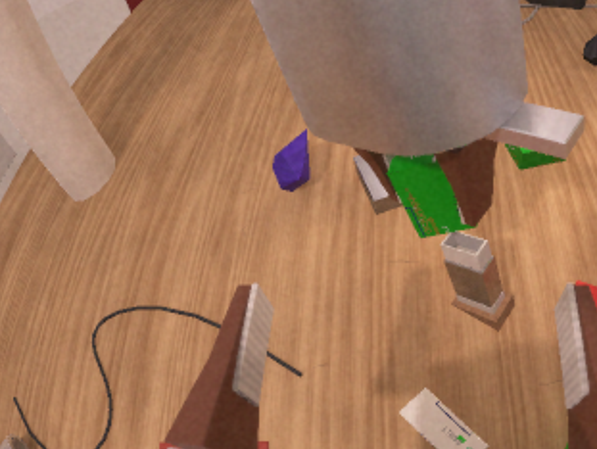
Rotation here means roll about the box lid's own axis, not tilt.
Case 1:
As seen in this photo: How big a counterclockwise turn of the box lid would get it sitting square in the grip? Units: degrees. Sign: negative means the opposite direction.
-29
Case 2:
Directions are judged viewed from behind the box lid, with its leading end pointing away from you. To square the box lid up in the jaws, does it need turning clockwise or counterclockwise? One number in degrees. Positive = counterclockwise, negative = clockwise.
-29
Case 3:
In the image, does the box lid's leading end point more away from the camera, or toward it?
Away
